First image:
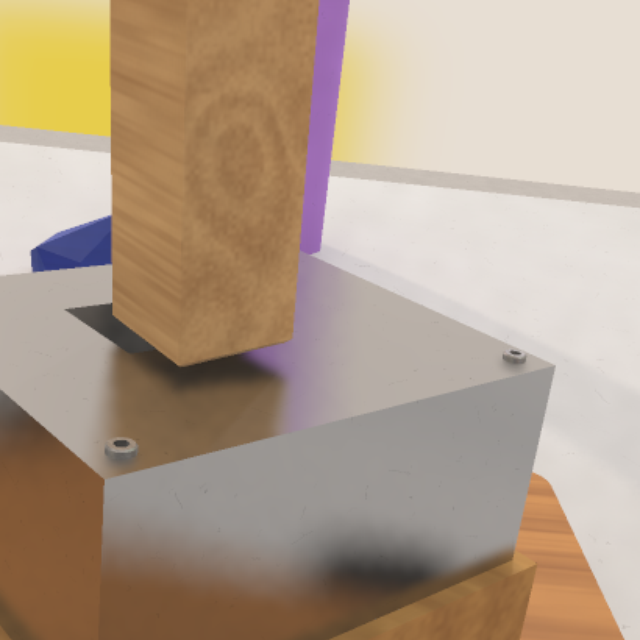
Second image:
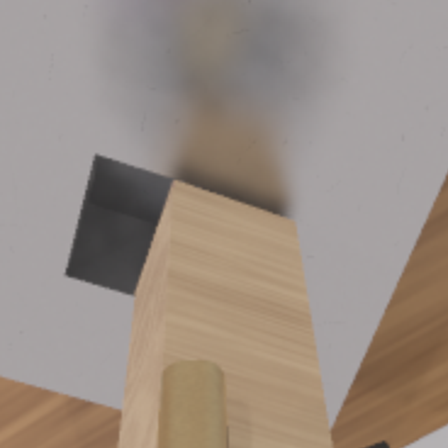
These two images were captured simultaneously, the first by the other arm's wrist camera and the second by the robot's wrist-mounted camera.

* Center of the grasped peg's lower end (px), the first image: (201, 331)
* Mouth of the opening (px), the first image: (153, 322)
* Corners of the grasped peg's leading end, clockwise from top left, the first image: (120, 320), (220, 301), (284, 342), (180, 367)
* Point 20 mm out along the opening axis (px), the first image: (159, 212)
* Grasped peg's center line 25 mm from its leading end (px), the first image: (206, 188)
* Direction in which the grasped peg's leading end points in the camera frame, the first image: [-0.09, 0.89, 0.45]
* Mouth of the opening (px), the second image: (142, 236)
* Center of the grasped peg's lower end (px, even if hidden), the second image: (213, 255)
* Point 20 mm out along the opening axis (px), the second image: (134, 280)
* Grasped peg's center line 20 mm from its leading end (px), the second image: (214, 310)
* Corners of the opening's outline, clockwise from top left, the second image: (94, 153), (223, 194), (185, 311), (64, 275)
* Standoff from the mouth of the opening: 2.5 mm
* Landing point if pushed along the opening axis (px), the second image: (213, 249)
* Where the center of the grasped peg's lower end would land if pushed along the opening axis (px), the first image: (200, 345)
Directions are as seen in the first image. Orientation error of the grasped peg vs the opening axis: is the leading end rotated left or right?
Right
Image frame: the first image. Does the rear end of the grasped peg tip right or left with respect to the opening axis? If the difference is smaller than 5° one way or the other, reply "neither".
neither
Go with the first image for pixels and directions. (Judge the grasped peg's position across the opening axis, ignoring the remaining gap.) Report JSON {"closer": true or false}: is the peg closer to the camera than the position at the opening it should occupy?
{"closer": true}
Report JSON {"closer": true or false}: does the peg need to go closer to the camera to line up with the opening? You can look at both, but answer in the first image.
{"closer": false}
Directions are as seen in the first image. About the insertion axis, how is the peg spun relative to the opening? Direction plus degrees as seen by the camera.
CW 2°
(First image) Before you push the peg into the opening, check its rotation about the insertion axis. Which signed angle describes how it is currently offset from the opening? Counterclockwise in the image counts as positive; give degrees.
-2°
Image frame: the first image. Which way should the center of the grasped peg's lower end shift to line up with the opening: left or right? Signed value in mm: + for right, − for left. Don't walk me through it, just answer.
-8.4
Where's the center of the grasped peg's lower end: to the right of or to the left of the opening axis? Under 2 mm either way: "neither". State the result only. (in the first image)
Right
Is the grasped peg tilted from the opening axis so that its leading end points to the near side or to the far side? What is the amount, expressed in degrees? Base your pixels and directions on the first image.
4° to the far side
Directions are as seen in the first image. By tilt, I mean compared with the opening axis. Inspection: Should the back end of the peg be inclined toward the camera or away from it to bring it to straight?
The back end should be inclined 4° away from the camera.
